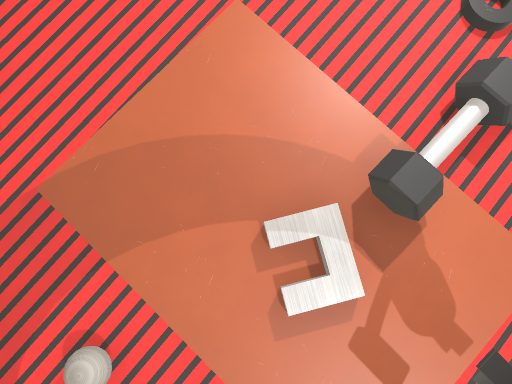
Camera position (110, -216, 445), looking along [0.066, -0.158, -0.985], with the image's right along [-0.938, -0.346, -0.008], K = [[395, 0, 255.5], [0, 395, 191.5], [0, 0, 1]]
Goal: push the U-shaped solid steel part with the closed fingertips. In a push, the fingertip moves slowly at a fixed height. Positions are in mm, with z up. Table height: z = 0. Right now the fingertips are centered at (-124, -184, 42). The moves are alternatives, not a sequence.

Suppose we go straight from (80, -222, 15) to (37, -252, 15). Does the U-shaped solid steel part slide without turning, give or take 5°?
Yes

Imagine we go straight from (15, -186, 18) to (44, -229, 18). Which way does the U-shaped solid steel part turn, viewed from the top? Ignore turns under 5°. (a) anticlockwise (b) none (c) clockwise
b

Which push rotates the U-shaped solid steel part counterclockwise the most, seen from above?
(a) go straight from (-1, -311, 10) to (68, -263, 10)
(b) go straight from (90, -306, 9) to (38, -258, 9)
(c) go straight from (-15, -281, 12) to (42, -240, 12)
(a)
